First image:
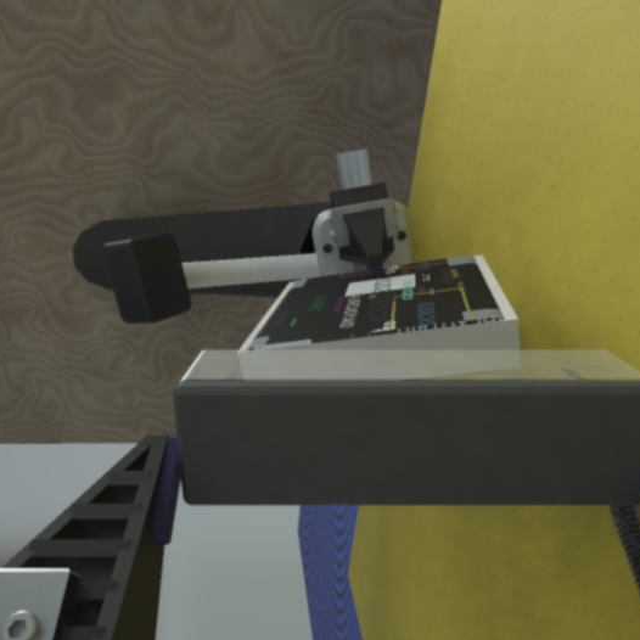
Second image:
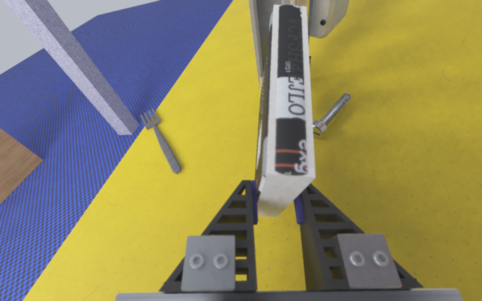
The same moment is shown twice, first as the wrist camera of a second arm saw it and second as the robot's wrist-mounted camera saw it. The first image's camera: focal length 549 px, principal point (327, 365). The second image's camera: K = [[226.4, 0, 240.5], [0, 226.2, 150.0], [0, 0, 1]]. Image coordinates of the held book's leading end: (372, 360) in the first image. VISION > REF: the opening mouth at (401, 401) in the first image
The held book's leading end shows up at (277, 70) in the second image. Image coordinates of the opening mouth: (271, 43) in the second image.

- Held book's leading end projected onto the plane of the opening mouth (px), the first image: (384, 410)
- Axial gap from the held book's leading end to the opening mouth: 36.0 mm
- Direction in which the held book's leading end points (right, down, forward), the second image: [0.09, -0.91, 0.42]
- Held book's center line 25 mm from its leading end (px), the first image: (376, 331)
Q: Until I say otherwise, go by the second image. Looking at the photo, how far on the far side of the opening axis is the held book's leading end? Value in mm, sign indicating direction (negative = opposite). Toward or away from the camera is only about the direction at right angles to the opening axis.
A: -3.8
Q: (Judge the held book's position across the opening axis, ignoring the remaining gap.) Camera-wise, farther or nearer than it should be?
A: Nearer
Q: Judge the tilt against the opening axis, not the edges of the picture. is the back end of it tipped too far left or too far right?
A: left
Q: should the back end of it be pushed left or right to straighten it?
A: right
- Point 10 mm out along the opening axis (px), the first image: (396, 385)
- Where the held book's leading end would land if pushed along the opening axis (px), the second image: (274, 37)
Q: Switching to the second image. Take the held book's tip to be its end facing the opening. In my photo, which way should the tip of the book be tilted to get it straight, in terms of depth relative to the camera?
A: Away from the camera
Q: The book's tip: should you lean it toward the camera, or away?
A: away
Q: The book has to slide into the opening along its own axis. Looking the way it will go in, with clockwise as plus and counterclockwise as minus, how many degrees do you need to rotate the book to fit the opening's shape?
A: -10°
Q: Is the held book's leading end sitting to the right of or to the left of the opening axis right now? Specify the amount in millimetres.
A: 2.2 mm right
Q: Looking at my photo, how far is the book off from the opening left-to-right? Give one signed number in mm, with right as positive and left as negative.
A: +2.2 mm
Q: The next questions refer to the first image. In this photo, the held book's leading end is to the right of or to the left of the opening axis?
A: Left
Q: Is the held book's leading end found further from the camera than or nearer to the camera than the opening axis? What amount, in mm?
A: 0.9 mm further
